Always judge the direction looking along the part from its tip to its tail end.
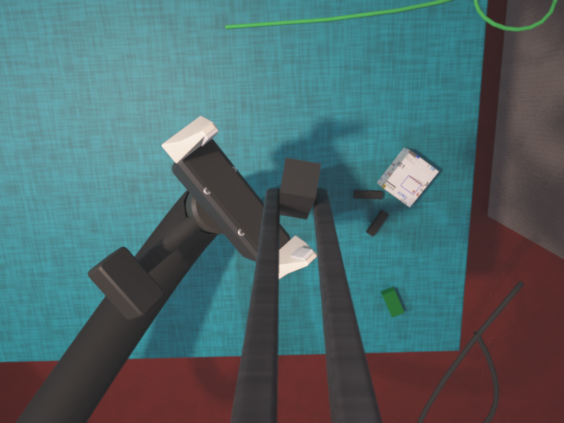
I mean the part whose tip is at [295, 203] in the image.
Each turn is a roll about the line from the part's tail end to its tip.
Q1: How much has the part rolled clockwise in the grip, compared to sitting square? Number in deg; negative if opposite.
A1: -9

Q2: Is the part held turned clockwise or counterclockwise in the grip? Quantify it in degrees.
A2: Counterclockwise, 9°

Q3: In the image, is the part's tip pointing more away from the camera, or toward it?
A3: Away
